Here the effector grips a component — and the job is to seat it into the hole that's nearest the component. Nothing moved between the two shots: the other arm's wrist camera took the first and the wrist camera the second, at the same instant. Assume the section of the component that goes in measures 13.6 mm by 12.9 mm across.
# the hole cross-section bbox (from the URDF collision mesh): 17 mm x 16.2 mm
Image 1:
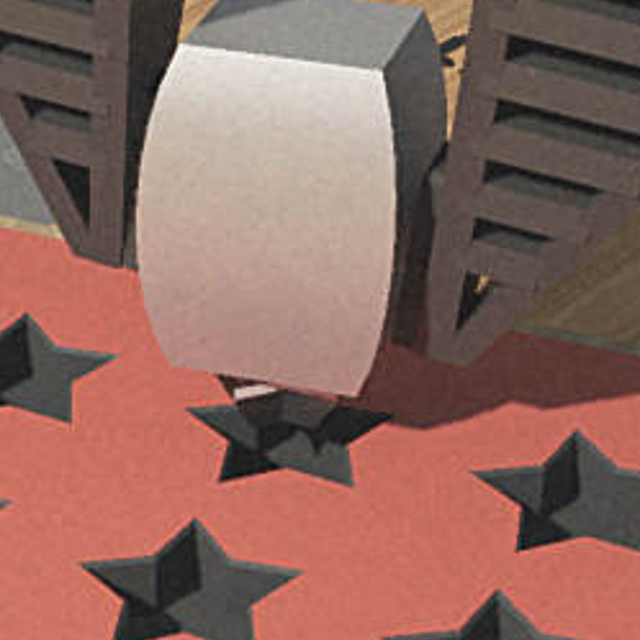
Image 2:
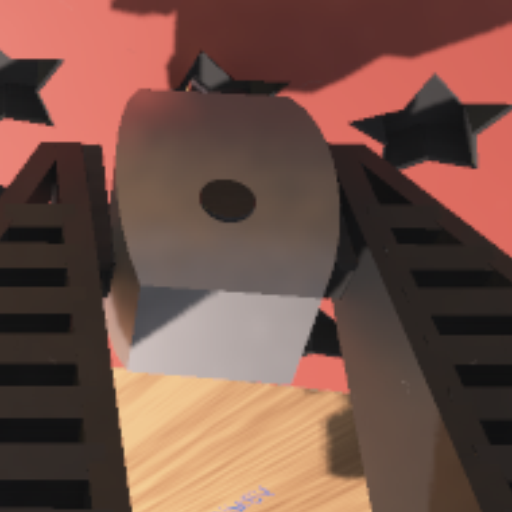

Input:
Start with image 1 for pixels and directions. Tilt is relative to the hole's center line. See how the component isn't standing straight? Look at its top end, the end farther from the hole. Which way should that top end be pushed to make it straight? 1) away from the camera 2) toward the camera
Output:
2
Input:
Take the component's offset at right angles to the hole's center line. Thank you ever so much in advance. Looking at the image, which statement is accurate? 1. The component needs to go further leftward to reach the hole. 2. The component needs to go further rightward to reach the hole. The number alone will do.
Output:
2
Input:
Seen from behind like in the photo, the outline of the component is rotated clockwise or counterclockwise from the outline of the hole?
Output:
counterclockwise
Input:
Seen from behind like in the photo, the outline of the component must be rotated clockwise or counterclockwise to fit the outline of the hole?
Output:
clockwise
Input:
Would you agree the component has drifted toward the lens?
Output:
No
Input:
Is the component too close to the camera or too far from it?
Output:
Too far
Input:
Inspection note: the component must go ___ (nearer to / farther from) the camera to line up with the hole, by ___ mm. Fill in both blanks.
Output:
Nearer to, 2.1 mm
